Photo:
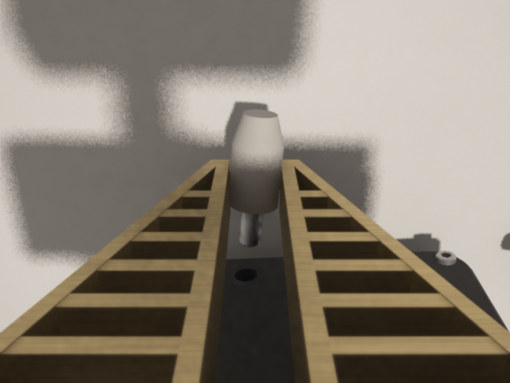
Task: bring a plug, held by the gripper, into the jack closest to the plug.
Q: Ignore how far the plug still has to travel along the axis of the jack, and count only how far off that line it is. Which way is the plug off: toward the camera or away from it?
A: Away from the camera, 1.2 mm.

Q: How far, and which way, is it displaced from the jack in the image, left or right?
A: 1.8 mm right

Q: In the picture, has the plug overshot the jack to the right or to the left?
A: It has overshot to the right.

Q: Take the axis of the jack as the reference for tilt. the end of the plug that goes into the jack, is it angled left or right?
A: left
